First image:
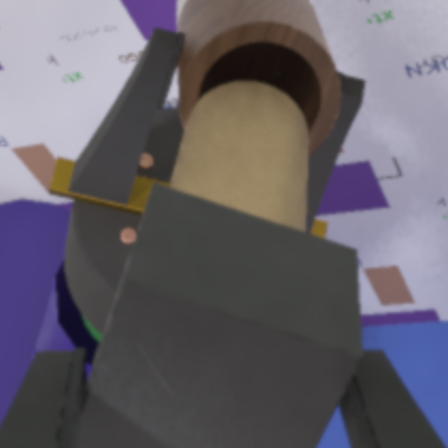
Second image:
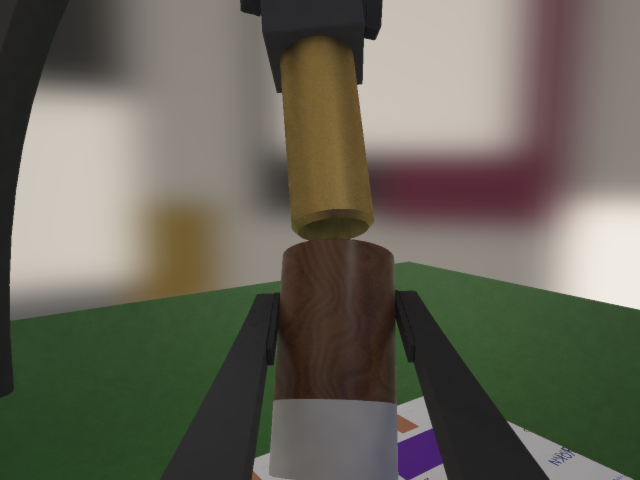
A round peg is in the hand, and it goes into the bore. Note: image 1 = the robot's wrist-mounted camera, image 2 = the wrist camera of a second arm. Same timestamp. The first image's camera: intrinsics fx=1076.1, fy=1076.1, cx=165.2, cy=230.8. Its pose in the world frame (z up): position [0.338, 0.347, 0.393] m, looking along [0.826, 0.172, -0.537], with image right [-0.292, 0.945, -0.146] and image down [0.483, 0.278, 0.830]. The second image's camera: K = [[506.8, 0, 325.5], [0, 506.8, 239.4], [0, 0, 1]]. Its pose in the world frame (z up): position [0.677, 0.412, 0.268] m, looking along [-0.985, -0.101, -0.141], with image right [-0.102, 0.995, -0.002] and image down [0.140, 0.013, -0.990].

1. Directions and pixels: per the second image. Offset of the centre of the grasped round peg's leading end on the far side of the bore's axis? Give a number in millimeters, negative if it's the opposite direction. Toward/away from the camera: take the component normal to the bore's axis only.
-5.7

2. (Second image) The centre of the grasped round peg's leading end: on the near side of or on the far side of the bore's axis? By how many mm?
near side, 5.7 mm

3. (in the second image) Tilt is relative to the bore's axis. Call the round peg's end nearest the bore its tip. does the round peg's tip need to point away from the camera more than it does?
no

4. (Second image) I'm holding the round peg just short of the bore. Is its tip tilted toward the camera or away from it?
Away from the camera.

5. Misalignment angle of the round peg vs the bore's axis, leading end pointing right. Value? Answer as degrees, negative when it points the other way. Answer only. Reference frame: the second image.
+7

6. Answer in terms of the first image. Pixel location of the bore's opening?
(259,100)

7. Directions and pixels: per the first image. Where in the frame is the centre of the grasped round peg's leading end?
(246,135)

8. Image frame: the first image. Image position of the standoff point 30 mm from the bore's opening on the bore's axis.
(270,159)

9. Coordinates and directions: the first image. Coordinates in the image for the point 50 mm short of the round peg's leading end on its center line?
(229,252)

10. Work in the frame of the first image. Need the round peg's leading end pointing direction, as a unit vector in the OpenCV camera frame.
[0.13, -0.49, 0.86]

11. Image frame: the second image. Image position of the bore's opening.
(338,257)

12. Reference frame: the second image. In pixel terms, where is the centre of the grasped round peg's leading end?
(333,230)

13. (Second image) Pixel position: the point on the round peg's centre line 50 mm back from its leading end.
(320,96)

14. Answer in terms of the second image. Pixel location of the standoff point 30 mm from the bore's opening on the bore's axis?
(340,175)

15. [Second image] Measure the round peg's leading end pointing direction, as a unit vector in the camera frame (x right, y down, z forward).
[0.09, 0.94, -0.32]

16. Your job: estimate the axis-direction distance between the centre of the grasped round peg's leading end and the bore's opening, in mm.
7.3 mm

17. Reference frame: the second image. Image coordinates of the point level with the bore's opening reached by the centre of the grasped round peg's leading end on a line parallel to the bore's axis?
(333,252)

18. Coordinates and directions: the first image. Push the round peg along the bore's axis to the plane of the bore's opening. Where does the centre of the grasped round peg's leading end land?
(244,121)

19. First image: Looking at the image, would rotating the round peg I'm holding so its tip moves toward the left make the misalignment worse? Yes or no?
No
